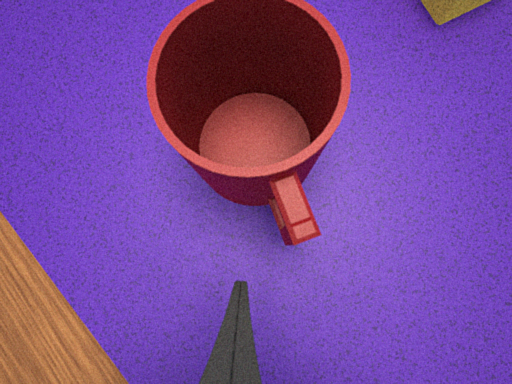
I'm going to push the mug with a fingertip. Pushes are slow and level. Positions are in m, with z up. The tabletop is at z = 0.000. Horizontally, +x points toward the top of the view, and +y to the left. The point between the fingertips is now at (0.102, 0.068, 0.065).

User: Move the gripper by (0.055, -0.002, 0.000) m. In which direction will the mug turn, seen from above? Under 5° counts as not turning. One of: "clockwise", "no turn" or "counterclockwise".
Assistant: no turn

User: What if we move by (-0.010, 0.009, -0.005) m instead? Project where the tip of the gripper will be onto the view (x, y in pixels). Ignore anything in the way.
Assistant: (222, 306)

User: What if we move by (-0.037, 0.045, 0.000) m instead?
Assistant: (134, 375)

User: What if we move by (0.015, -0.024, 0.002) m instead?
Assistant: (296, 249)

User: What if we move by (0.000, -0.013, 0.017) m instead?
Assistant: (270, 290)

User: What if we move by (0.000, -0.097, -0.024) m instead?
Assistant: (437, 279)

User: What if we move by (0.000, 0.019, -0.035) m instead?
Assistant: (211, 276)

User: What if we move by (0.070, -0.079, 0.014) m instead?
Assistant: (427, 118)
